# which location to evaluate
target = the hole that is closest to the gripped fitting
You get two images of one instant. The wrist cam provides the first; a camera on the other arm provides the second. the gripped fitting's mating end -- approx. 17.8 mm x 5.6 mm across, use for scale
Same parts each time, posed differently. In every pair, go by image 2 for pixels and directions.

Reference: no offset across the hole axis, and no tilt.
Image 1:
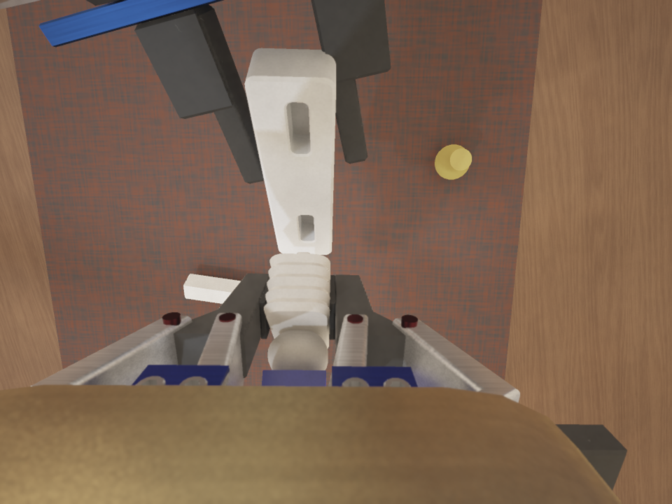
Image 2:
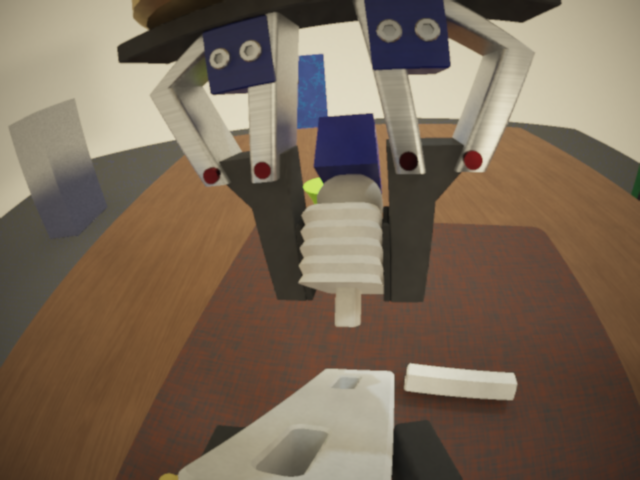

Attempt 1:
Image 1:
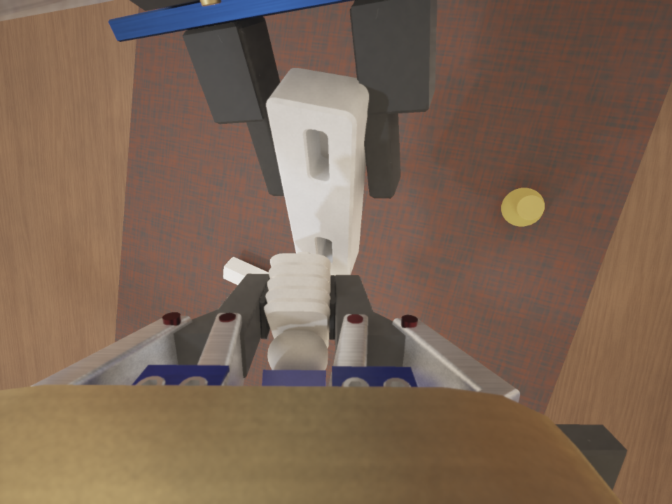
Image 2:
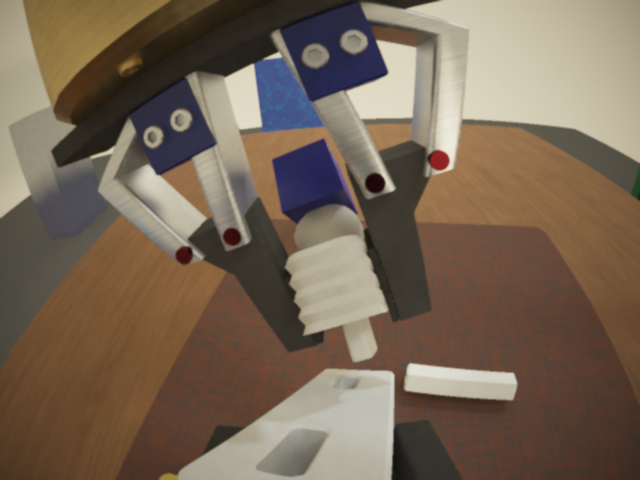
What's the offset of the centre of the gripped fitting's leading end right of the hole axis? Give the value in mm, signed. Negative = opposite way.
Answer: +5.6

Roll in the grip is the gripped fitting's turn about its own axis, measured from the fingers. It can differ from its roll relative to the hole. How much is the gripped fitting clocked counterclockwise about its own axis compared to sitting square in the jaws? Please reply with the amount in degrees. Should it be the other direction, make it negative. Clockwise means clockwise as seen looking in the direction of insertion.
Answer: 0

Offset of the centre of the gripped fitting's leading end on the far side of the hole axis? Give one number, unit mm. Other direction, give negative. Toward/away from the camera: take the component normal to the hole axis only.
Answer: -1.6
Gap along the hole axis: 8.4 mm
